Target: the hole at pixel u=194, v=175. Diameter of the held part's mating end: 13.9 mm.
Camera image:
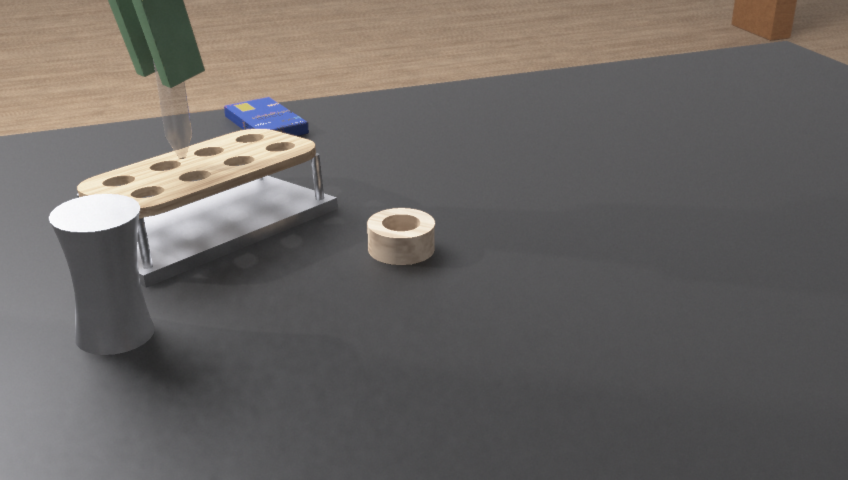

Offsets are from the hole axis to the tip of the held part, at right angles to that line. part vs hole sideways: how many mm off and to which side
5 mm, left

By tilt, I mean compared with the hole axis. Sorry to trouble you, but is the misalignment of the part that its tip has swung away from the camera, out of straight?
No

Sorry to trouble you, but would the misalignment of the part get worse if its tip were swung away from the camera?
No

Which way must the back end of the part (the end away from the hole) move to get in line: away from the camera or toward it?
Toward it

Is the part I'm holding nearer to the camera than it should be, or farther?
It's farther than it should be.
